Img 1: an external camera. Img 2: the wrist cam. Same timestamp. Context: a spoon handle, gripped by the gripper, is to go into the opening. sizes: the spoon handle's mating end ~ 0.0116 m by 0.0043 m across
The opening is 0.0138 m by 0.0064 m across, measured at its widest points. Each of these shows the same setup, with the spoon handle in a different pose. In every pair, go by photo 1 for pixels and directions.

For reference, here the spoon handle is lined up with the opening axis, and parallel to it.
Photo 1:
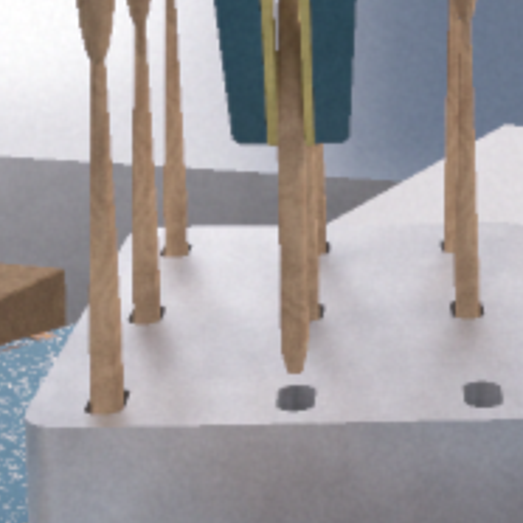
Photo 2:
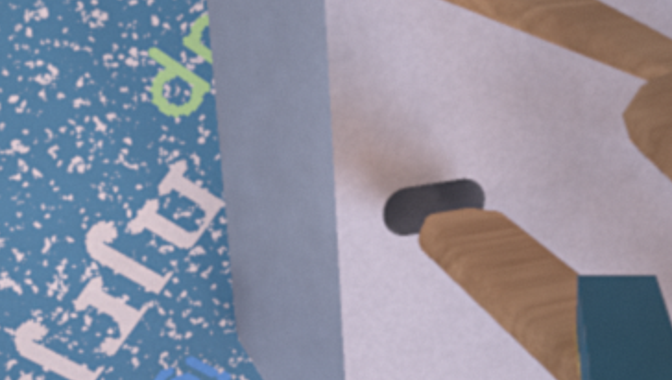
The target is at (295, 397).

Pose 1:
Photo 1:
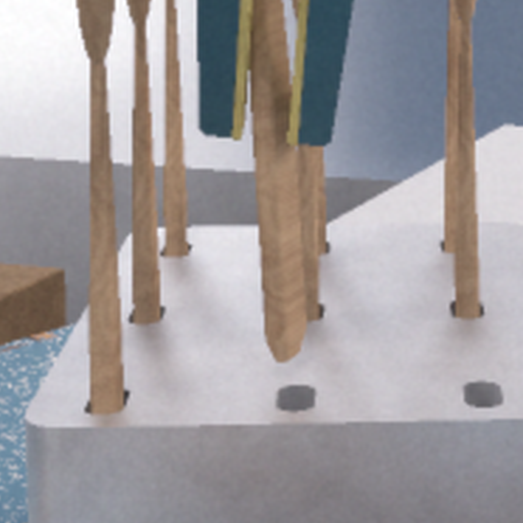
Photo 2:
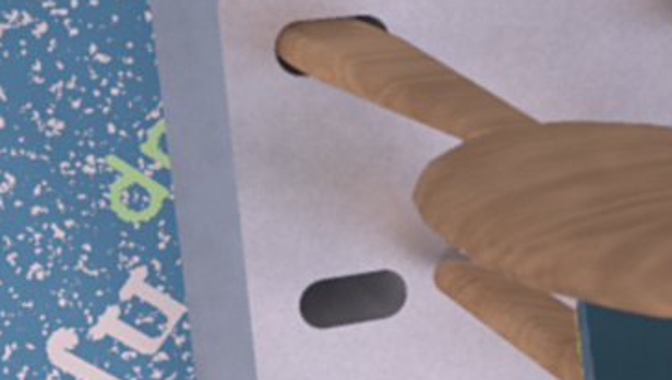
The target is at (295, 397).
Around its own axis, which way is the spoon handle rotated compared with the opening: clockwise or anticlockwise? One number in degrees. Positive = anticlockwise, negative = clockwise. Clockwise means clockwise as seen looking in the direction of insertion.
-20

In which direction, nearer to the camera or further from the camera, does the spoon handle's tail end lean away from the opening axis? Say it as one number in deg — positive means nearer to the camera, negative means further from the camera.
-1

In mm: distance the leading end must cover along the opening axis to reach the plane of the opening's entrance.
2.9 mm
